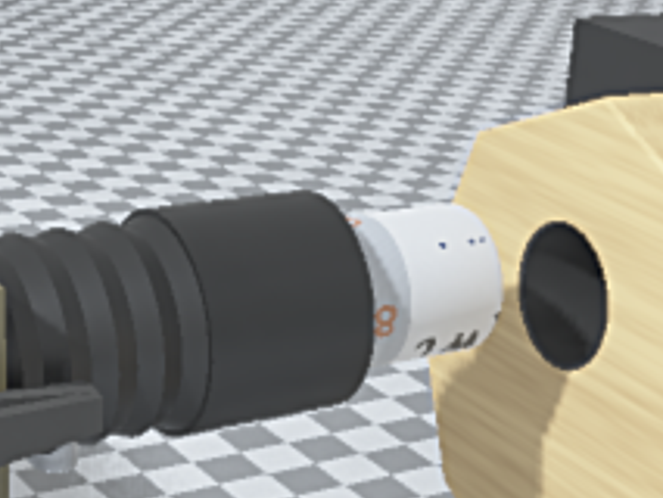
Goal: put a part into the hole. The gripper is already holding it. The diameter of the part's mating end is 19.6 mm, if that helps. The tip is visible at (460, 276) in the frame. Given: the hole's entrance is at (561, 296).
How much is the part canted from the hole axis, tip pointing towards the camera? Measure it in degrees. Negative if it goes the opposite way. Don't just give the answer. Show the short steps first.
If it were straight, the part would be seen about 57° from end-on
It's seen about 54° from end-on
Its rear end leans 57 - 54 = 3° closer to the camera, so its tip points farther from the camera
Final answer: -3

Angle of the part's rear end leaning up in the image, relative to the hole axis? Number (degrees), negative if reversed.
-1
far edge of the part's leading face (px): (421, 282)
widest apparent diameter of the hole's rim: 144 px
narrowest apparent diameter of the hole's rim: 85 px
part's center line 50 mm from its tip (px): (119, 329)
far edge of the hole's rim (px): (521, 301)
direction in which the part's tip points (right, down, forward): [0.83, -0.19, 0.52]
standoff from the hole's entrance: 17.5 mm
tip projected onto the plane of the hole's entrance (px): (566, 262)
